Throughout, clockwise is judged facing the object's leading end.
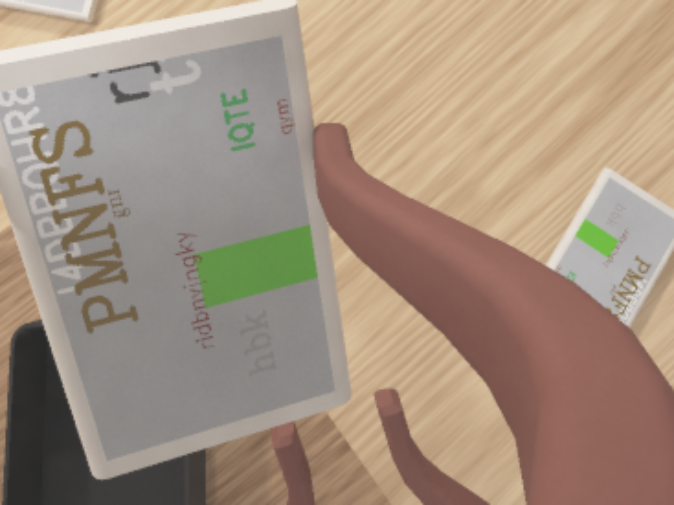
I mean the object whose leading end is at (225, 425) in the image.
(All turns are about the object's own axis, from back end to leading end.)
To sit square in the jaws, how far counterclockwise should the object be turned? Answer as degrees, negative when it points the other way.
13
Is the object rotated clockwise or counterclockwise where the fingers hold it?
Clockwise
